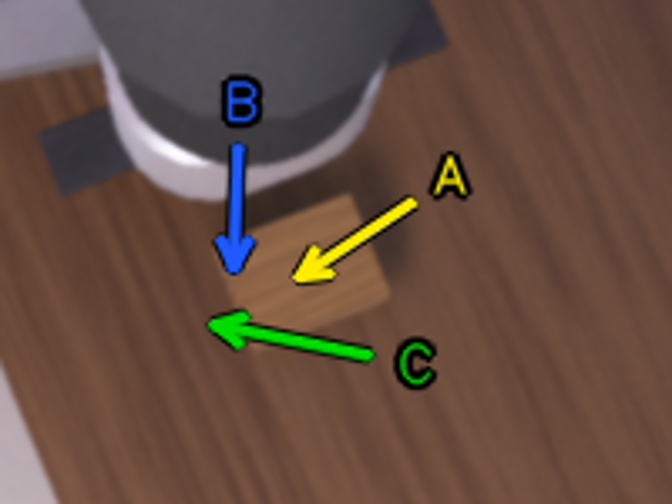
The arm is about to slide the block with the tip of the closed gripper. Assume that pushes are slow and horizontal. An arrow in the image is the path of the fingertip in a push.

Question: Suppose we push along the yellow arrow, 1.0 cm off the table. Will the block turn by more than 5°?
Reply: No.
